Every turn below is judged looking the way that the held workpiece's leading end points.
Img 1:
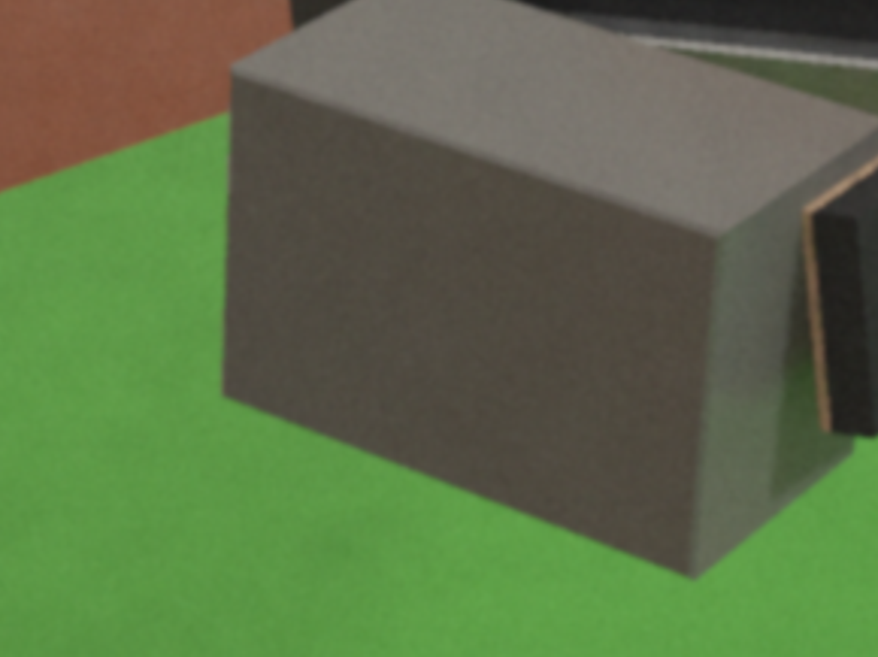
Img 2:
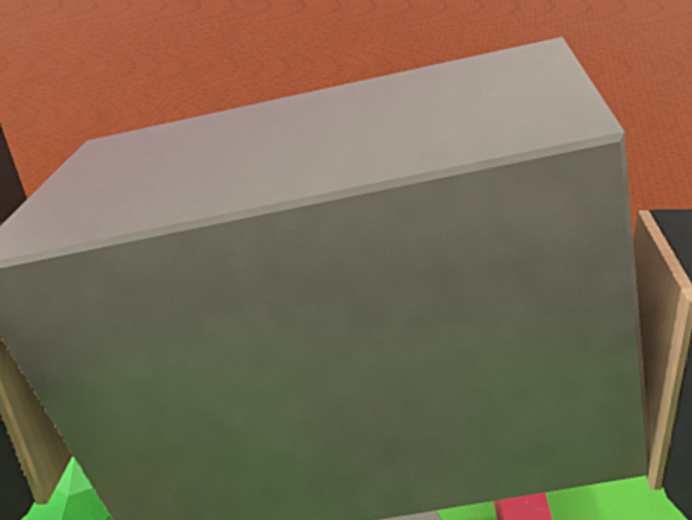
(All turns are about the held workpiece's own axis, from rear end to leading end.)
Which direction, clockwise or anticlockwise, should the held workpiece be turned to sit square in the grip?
clockwise
